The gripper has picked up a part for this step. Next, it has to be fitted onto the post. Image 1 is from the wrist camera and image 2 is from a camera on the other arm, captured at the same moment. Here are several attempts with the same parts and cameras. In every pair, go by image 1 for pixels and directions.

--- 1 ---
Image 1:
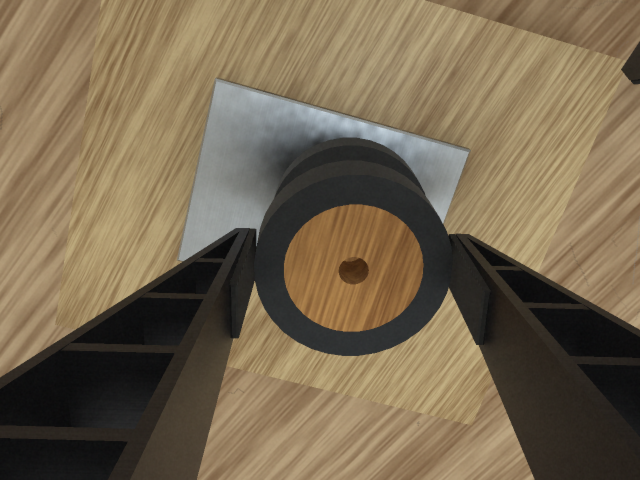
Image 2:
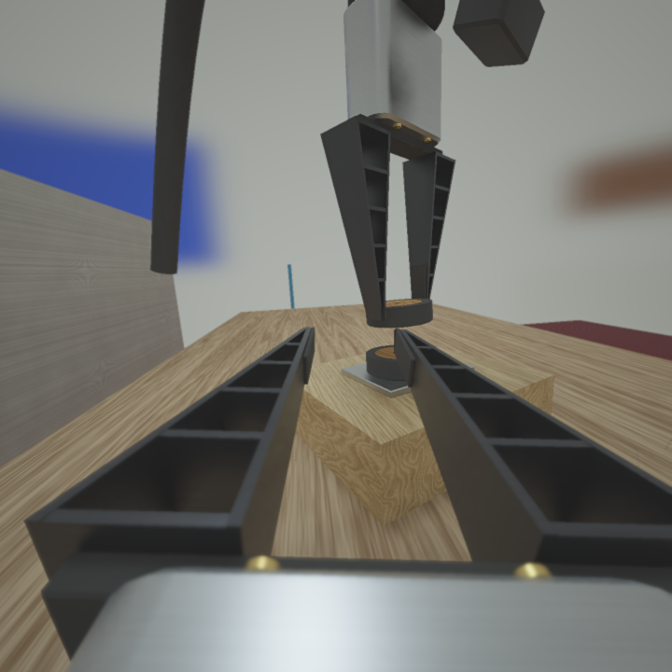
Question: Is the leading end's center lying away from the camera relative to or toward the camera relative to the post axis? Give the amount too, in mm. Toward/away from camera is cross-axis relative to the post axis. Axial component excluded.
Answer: Toward, 1 mm
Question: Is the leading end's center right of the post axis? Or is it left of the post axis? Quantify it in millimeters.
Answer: Left, 1 mm
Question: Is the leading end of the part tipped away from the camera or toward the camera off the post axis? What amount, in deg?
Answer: Toward, 3°
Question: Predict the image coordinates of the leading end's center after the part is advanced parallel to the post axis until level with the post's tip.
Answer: (348, 242)

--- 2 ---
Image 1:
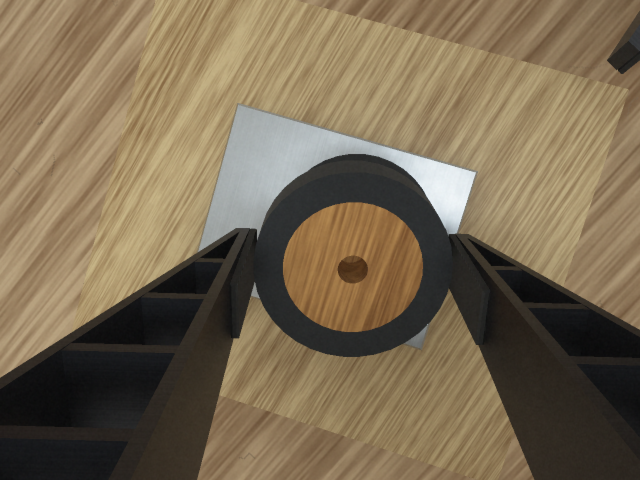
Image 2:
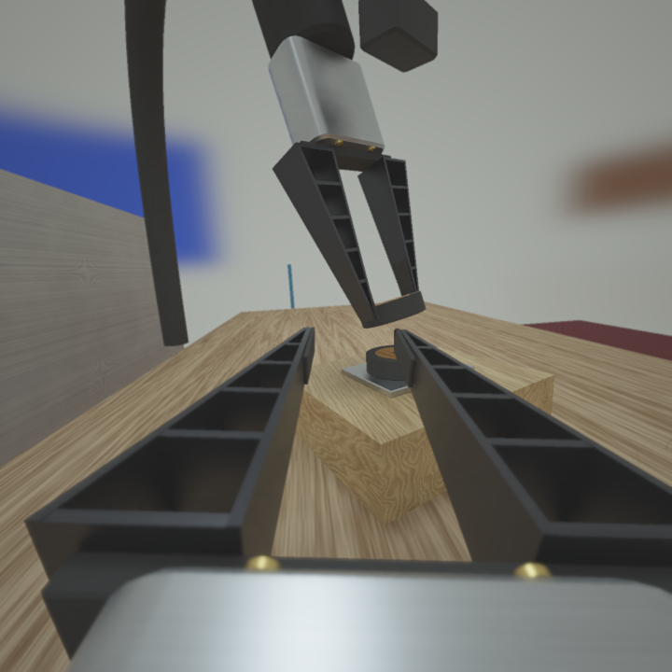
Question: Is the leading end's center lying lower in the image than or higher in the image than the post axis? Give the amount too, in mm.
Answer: Lower, 3 mm
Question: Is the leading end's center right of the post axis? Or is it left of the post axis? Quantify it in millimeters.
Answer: 0 mm
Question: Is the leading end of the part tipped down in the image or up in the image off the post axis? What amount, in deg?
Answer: Up, 16°
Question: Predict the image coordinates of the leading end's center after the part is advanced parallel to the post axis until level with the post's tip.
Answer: (351, 247)

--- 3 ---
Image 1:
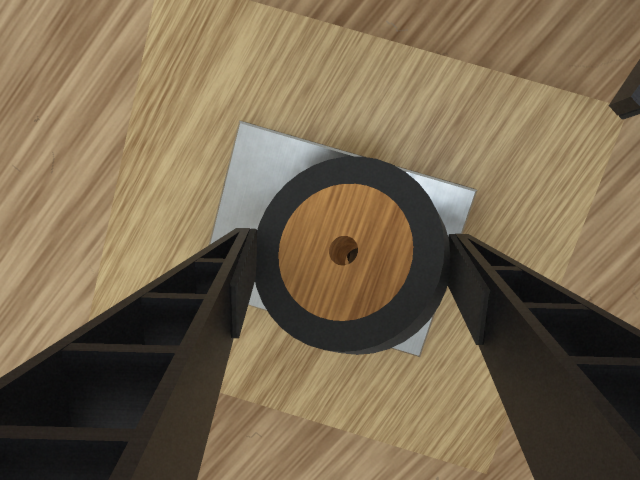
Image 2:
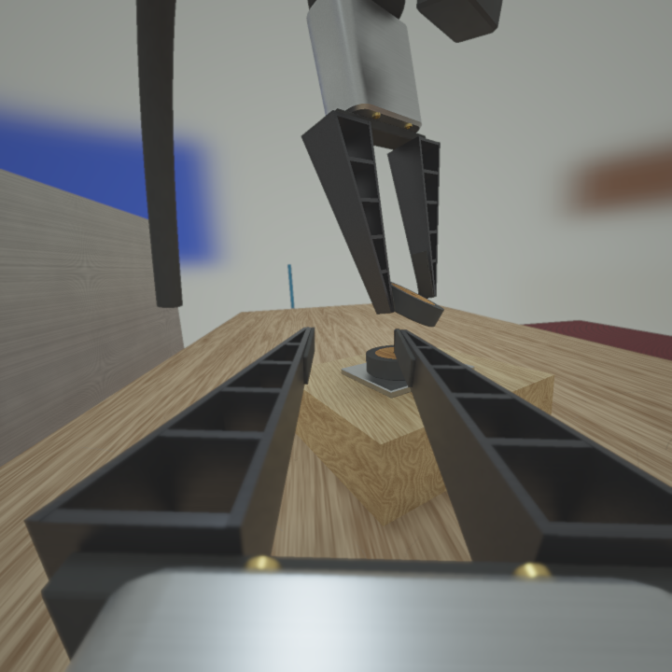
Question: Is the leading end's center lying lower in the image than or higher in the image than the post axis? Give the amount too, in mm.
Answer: Higher, 6 mm
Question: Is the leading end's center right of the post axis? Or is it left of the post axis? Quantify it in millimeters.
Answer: Right, 1 mm
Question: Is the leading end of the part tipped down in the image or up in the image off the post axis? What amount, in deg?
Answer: Down, 24°
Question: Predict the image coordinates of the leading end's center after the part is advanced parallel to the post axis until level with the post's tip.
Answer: (359, 250)
